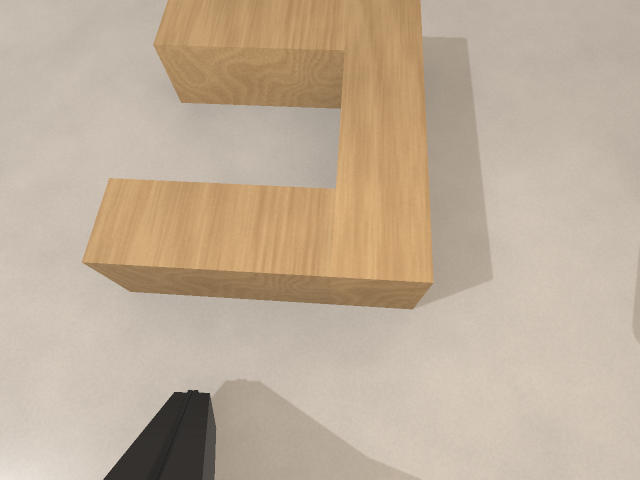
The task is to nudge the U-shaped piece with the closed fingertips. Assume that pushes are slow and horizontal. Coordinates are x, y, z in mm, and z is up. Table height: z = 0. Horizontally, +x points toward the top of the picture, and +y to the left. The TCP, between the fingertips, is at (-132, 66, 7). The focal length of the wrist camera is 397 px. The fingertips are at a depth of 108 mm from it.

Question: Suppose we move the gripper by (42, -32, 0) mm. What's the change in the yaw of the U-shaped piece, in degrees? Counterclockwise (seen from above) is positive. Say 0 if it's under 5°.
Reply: 7

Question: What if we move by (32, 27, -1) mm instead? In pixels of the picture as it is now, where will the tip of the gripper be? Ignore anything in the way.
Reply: (124, 295)

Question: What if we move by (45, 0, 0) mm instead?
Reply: (214, 252)
